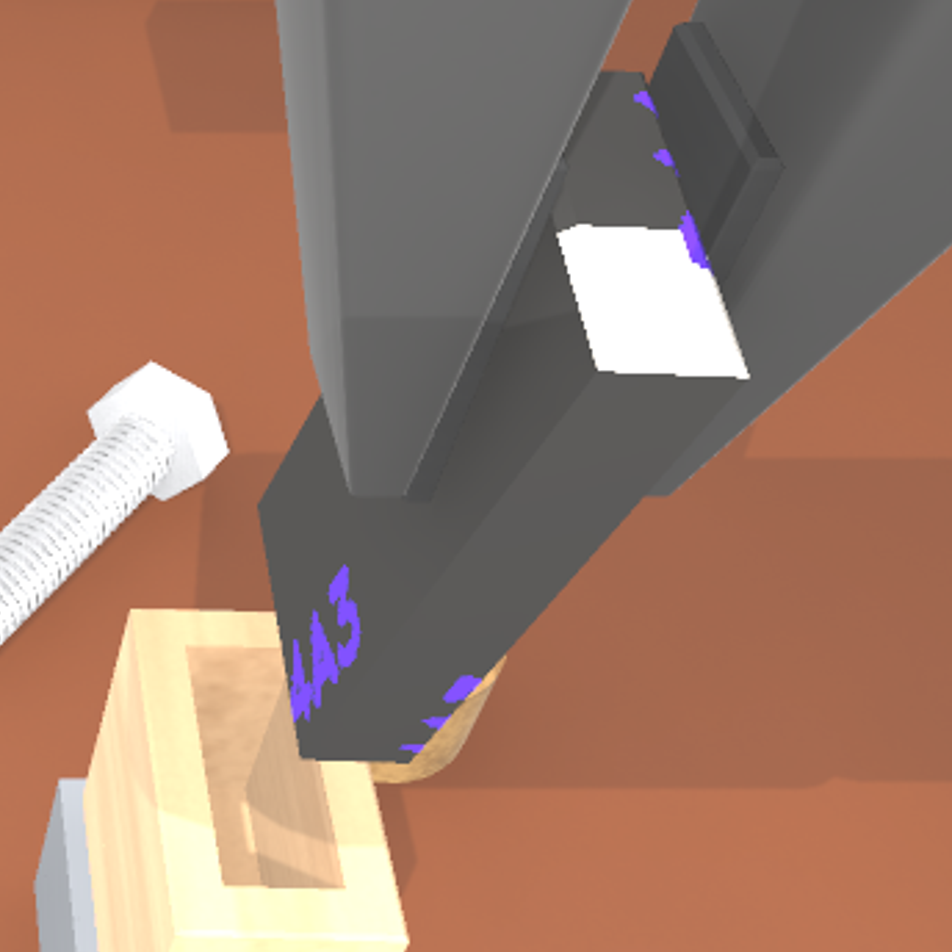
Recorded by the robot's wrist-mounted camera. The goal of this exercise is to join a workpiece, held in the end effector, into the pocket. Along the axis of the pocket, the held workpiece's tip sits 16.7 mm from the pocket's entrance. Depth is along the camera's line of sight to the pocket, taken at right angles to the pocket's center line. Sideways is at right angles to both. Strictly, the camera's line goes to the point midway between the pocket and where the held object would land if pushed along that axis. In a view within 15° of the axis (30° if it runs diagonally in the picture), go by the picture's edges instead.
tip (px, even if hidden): (326, 634)
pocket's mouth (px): (261, 761)
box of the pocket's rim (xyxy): [184, 645, 345, 889]
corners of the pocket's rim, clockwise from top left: (184, 645), (296, 648), (345, 889), (222, 886)
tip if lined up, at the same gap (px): (304, 645)
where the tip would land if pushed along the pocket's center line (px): (281, 750)
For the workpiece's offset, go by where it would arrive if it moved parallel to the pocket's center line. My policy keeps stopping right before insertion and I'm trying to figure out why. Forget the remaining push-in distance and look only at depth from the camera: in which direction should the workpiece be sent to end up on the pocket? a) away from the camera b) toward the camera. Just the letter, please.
b
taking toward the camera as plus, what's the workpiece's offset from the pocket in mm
-1.9 mm
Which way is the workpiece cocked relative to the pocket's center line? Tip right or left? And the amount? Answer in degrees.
7° left
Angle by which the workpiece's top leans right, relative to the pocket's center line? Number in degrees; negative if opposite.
7
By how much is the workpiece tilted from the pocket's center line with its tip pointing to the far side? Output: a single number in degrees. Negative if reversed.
6
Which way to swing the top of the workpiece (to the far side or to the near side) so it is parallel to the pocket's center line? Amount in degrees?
6° to the far side
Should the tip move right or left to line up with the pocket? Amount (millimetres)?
1.2 mm left
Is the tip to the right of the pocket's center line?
yes
